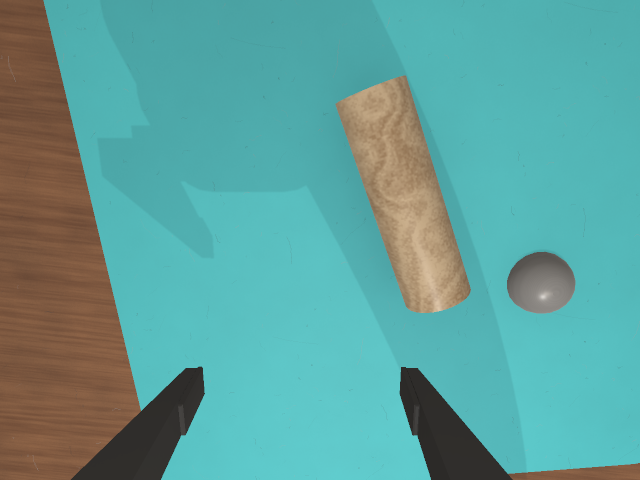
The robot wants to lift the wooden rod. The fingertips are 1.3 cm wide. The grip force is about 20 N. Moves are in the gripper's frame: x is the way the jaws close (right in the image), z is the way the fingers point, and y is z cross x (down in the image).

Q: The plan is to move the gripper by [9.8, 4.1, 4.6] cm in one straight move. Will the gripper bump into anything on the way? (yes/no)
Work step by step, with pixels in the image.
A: Path of the gripper's tip: [301, 380] to [483, 397]
Height above the table: 8.5 cm to 4.0 cm
Nothing is in the way.
Answer: no
